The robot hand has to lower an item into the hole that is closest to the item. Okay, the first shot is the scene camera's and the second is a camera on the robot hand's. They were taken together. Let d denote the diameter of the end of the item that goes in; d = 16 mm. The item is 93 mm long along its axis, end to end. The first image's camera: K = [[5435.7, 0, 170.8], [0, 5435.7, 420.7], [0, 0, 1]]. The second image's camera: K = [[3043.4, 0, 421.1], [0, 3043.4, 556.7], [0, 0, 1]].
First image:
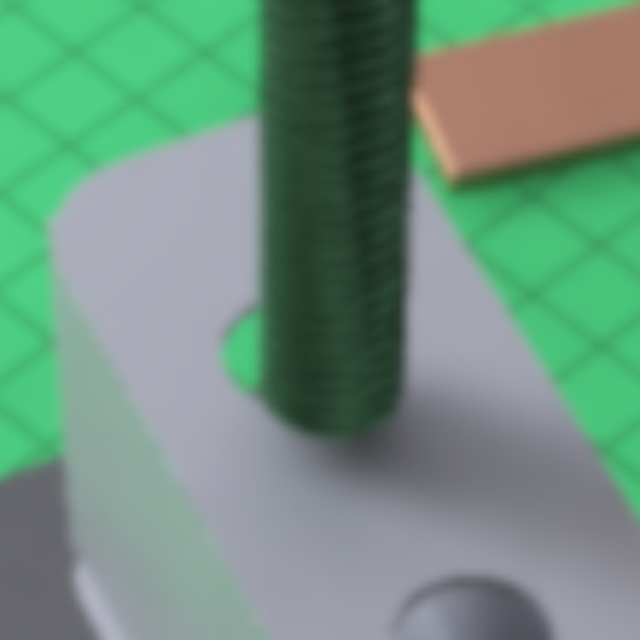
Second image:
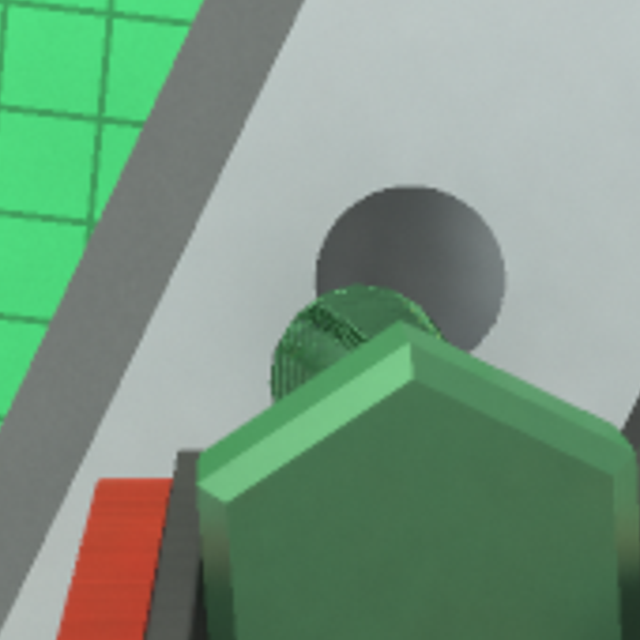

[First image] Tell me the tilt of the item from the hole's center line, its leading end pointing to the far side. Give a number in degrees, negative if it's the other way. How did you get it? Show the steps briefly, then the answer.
Leading end at [331, 389]
50 mm back along its center line: [338, 32]
If it were straight, that would be at [324, 51]
The difference has a component of 19.4 px to the far side
At about 7.25 px/mm, that's 19.4 / 7.25 = 2.7 mm
Its rear end leans asin(2.7 / 50) = 3° that way, so its leading end points to the near side
Answer: -3
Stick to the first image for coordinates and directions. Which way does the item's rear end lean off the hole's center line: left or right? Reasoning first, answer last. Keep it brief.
Leading end at [331, 389]
50 mm back along its center line: [338, 32]
If it were straight, that would be at [324, 51]
The difference has a component of 14.1 px right
At about 10.23 px/mm, that's 14.1 / 10.23 = 1.4 mm
Its rear end leans asin(1.4 / 50) = 2° that way, so its leading end points left
Answer: Right
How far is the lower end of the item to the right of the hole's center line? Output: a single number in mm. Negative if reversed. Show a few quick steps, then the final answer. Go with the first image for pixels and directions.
Leading end at [331, 389], hole at [299, 349]
Gap along the axis ≈ 2.9 mm
Pushed straight in, it lands at [331, 407]
Its miss has a component of 30.8 px right
Scale that way ≈ 9.48 px/mm
Offset = 30.8 / 9.48 = 3.2 mm
Answer: 3.2
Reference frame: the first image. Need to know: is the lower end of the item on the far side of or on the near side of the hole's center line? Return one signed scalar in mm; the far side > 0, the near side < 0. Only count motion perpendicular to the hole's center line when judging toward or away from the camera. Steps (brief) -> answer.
Leading end at [331, 389], hole at [299, 349]
Gap along the axis ≈ 2.9 mm
Pushed straight in, it lands at [331, 407]
Its miss has a component of 58.5 px to the near side
Scale that way ≈ 7.11 px/mm
Offset = 58.5 / 7.11 = 8.2 mm
Answer: -8.2
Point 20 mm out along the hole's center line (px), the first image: [296, 220]
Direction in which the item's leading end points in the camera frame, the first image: [0.01, 0.69, 0.72]
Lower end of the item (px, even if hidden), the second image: [362, 375]
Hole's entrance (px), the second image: [410, 281]
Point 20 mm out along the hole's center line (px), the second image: [409, 311]
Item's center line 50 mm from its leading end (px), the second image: [390, 472]
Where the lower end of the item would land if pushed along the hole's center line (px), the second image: [362, 370]
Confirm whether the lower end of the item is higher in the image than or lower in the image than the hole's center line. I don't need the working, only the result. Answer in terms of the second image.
Lower
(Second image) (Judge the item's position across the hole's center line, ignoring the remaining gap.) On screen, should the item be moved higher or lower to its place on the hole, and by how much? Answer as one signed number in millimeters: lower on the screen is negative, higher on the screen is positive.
+7.8 mm
